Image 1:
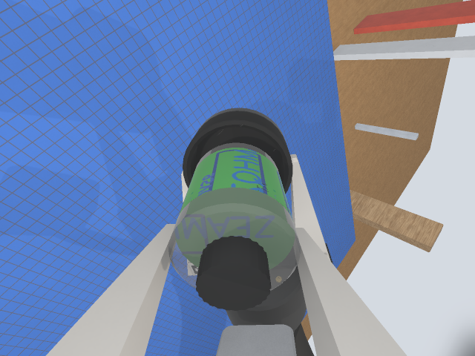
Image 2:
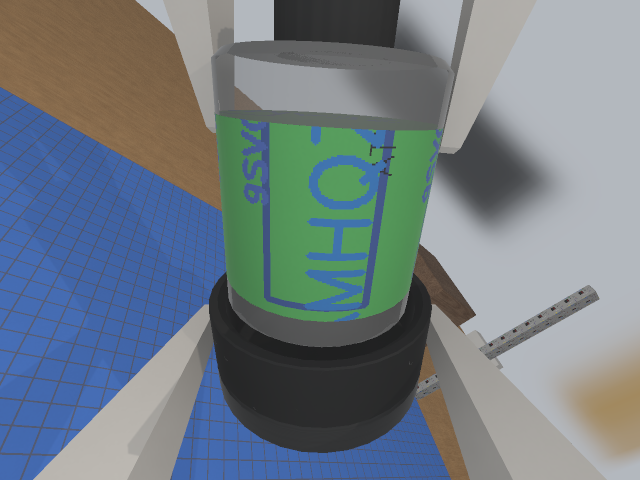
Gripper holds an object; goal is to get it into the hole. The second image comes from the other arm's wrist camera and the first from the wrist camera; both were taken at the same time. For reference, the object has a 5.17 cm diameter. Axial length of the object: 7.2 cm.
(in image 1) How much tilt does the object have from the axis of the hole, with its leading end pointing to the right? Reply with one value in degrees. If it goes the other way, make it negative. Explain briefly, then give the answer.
Leading end at (236, 181)
50 mm back along its center line: (234, 240)
If it were straight, that would be at (229, 240)
The difference has a component of 5.5 px to the right
At about 2.35 px/mm, that's 5.5 / 2.35 = 2.3 mm
Its tail end leans asin(2.3 / 50) = 3° that way, so its leading end points to the left
Answer: -3
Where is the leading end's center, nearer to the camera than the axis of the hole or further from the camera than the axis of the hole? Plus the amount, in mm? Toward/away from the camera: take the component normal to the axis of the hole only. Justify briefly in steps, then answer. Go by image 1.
Image 1: leading end at (236, 181), hole at (237, 174)
Image 2: leading end at (317, 289), hole at (320, 286)
Let g be the gap along the axis, d the offset away from image 1's camera, and s the offset to the right in image 1
s ≈ 0.3 mm
In image 1 it looks 4.2 mm out along the axis: 0.48 g + 0.88 d = 4.2
In image 2 it looks -1.1 mm out along the axis: 0.85 g - 0.51 d - 0.14 s = -1.1
Solving: g = 1.2 mm, d = 4.1 mm
Answer: 4.1 mm further
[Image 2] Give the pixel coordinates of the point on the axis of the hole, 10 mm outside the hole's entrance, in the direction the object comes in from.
(320, 257)
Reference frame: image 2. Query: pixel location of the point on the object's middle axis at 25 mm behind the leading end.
(322, 211)
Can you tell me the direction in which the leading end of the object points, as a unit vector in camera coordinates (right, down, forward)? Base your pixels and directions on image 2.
[-0.06, 0.91, 0.41]
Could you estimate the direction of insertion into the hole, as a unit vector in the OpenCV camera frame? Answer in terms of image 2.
[-0.01, 0.91, 0.41]
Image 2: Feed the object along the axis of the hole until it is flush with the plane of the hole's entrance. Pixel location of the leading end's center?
(317, 293)
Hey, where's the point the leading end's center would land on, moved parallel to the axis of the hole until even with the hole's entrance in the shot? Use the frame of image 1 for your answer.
(236, 180)
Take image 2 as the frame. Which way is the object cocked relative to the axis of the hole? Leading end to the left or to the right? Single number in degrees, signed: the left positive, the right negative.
+3
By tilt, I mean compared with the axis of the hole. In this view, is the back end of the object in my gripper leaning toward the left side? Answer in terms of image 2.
No
